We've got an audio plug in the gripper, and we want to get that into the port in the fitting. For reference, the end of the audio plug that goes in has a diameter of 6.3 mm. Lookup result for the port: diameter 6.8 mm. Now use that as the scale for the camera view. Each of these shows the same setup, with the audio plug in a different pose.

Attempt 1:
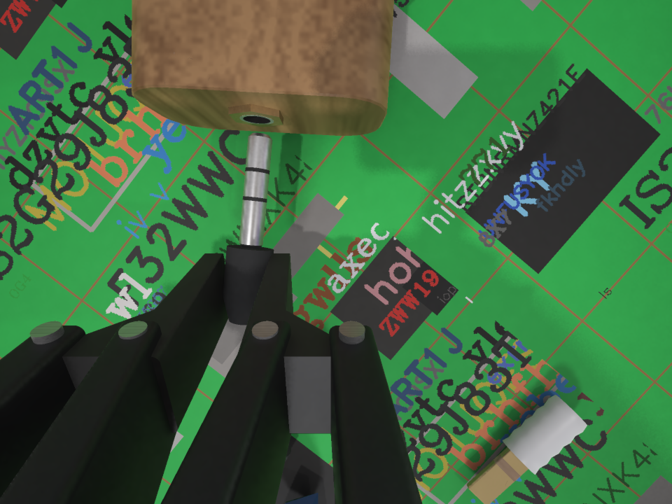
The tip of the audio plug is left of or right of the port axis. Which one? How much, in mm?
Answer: Right, 1 mm

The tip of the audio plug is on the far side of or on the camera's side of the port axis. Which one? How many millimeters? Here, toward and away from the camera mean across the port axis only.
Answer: Far side, 3 mm

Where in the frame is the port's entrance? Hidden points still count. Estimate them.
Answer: (256, 119)

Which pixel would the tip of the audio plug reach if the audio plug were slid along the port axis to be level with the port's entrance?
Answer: (261, 123)

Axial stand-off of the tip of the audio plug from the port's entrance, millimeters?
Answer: 3 mm

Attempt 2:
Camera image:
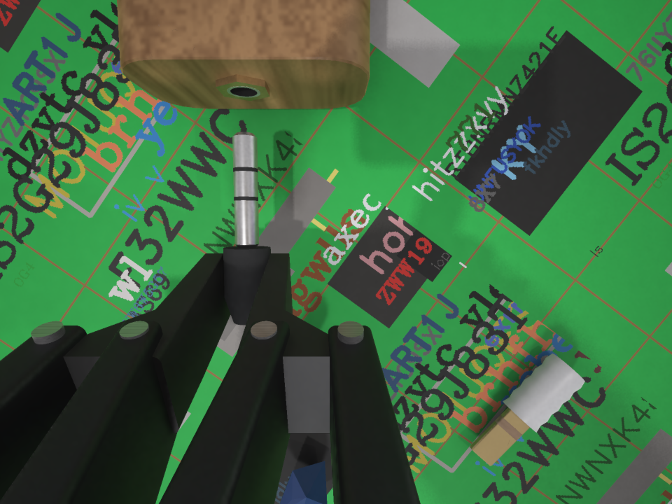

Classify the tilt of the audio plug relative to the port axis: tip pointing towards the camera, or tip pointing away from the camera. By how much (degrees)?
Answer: 0°

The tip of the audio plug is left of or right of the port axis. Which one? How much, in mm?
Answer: 0 mm

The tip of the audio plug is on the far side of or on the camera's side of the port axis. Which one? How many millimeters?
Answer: 0 mm

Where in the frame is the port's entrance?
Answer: (243, 92)

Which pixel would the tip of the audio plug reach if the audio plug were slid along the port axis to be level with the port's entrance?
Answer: (243, 92)

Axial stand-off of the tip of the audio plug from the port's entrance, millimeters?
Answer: 11 mm

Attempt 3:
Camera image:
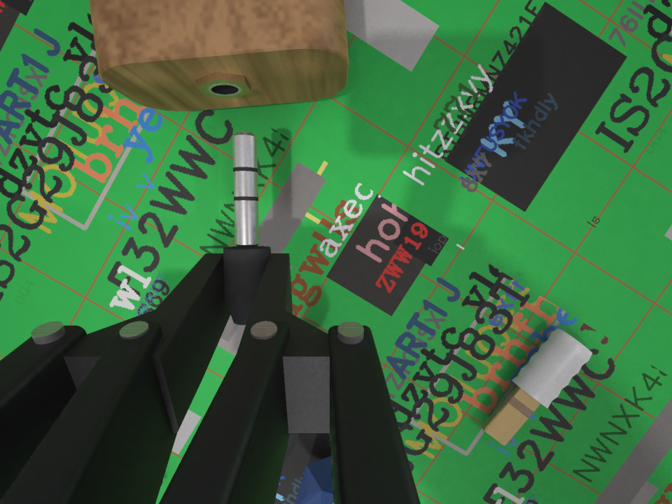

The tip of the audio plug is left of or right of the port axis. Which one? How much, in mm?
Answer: Right, 4 mm

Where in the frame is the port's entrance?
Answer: (224, 89)

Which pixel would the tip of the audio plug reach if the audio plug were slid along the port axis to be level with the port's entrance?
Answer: (240, 88)

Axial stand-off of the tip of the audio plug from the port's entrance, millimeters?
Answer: 12 mm

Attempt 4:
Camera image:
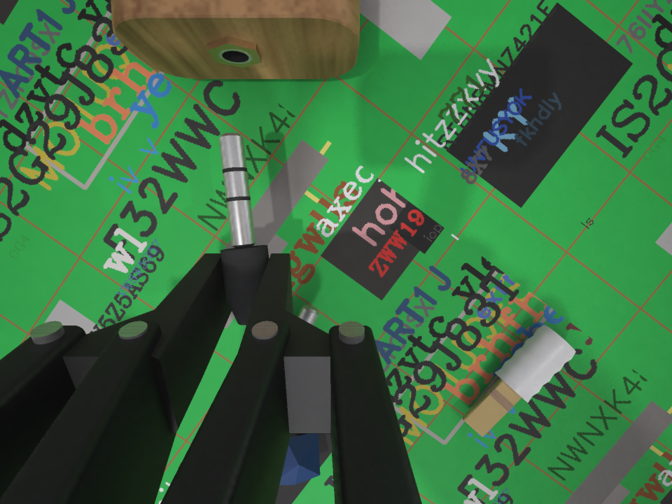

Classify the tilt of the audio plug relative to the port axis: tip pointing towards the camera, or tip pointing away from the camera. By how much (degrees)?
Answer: Away, 2°

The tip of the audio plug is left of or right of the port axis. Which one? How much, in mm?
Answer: Left, 2 mm

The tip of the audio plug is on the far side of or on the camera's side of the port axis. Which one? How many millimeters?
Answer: Camera's side, 1 mm

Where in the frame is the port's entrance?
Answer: (235, 56)

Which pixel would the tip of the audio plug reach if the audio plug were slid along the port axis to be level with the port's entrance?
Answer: (228, 53)

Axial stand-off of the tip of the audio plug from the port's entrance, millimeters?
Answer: 20 mm
